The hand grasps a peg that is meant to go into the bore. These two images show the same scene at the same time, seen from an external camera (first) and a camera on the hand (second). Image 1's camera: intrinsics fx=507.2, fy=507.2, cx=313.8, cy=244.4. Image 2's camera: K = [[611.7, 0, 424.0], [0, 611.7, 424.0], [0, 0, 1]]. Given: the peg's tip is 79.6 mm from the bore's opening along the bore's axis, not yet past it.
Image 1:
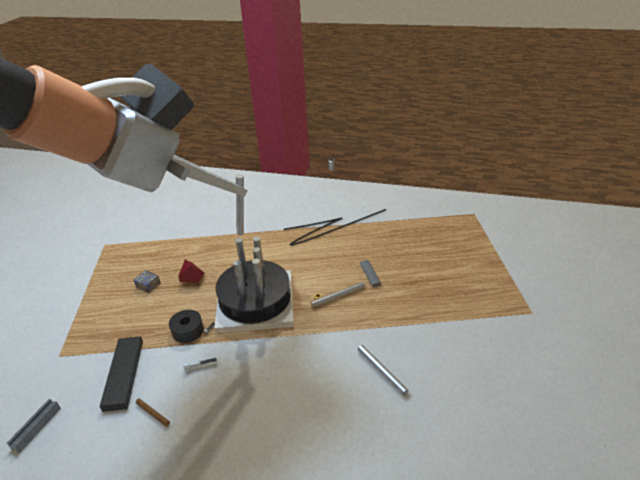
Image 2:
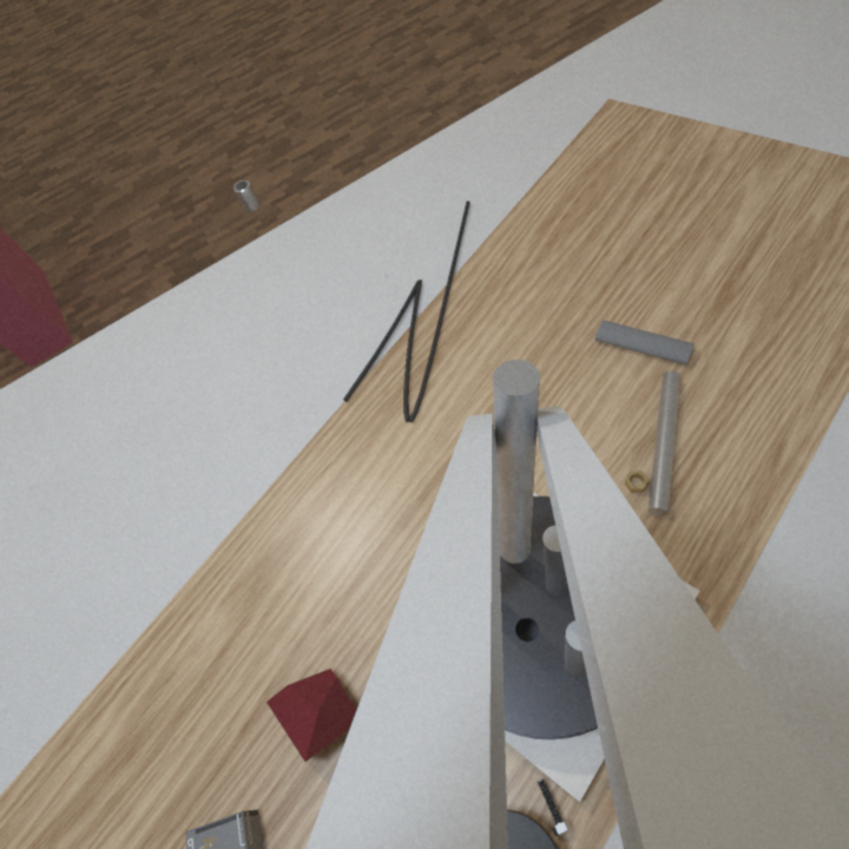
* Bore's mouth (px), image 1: (244, 285)
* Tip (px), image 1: (240, 233)
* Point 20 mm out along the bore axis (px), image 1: (241, 273)
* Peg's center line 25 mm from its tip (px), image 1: (240, 215)
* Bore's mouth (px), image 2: (526, 629)
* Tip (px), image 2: (514, 548)
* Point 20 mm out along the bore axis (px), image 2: (524, 618)
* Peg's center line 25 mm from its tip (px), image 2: (514, 508)
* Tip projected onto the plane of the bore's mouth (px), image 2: (526, 611)
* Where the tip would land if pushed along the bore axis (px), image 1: (248, 282)
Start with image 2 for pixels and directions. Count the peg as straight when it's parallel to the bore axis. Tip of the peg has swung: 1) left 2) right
1
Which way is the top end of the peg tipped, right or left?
It's tipped right.
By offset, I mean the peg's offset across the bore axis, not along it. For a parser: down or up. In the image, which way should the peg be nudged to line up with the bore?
down
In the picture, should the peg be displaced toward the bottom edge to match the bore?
Yes
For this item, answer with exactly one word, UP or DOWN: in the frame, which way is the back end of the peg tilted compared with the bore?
UP
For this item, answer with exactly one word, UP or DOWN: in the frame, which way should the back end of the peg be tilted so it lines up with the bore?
DOWN
